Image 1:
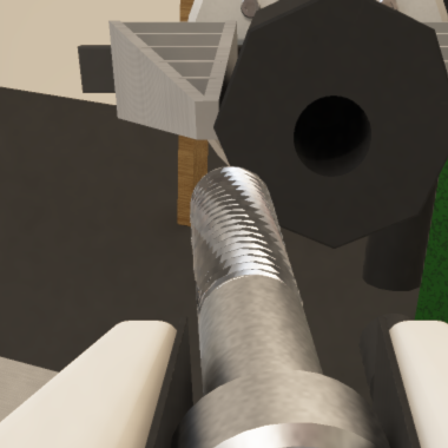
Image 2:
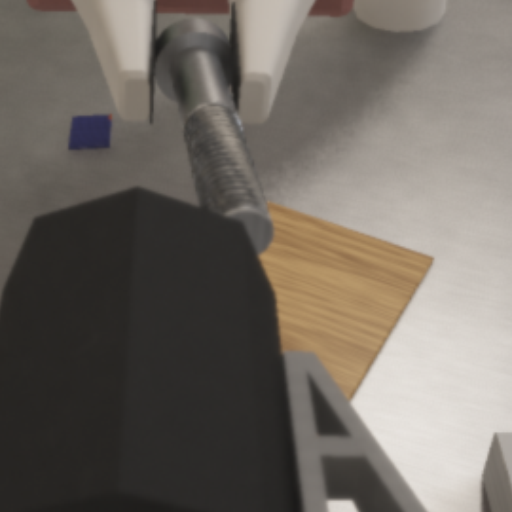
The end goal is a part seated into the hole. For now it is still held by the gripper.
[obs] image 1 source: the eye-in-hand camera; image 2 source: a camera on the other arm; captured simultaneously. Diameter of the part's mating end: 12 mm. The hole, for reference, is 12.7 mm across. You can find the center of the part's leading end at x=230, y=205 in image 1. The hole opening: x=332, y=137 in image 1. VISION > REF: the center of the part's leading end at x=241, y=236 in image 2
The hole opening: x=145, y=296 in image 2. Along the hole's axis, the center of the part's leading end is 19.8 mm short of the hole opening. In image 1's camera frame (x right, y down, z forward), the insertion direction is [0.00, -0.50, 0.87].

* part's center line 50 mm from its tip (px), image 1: x=263, y=387
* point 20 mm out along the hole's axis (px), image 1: x=339, y=164
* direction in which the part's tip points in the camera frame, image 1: [-0.12, -0.57, 0.82]
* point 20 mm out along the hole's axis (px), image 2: x=149, y=208
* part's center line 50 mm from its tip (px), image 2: x=202, y=95
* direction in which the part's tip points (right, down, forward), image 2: [0.10, 0.60, -0.79]
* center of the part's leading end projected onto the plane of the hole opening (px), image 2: x=247, y=323
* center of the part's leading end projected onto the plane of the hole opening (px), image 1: x=237, y=173
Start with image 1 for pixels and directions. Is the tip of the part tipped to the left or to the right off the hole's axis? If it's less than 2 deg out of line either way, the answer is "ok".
left
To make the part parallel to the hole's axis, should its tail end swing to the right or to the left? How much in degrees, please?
left, 7 deg
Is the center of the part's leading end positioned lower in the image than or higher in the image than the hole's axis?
lower
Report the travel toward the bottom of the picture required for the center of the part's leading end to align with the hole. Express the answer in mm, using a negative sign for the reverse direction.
-5.8
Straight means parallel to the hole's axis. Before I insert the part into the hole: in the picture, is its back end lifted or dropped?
Dropped
